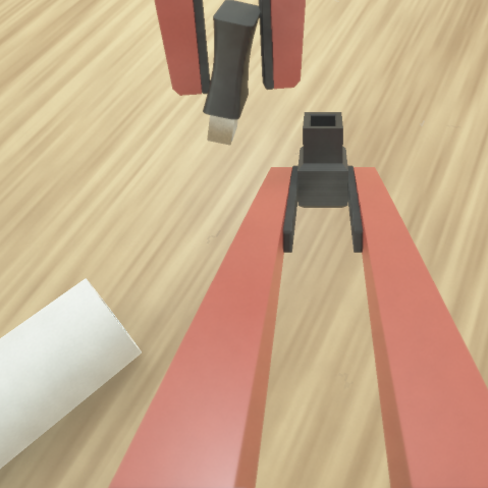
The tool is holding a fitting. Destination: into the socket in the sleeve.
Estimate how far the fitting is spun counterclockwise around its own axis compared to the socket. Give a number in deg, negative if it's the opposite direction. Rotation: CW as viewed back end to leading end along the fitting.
-1
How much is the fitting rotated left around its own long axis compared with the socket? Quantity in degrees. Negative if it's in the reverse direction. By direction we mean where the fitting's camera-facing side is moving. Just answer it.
1
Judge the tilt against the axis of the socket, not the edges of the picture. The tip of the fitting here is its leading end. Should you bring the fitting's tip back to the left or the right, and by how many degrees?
The right, 11°
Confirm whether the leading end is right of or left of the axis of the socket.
Left
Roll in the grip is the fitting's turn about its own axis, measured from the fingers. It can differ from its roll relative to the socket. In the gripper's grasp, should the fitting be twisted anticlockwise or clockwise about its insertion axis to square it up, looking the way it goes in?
Anticlockwise
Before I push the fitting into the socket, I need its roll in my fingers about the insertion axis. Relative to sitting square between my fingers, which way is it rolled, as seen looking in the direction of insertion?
Clockwise
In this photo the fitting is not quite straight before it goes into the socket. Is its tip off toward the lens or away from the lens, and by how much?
Away from the lens, 9°
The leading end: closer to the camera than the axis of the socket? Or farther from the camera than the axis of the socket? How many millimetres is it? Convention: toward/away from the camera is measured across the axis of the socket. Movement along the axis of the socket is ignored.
Closer, 13.2 mm
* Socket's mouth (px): [322, 120]
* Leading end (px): [222, 135]
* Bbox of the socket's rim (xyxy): [309, 114, 335, 126]
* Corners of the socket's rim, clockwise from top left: [310, 114], [335, 114], [335, 126], [309, 126]
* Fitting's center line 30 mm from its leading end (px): [238, 16]
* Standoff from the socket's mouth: 1.7 mm
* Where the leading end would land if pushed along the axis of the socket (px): [222, 141]
